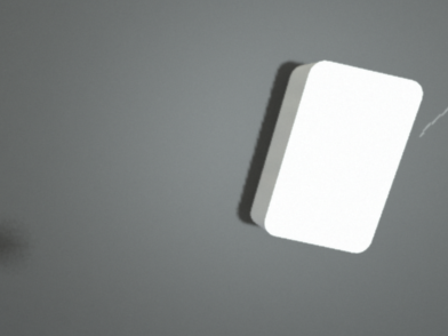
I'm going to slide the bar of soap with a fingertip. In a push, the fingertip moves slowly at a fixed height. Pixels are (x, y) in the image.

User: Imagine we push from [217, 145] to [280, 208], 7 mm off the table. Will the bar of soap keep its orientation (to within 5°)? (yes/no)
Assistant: no
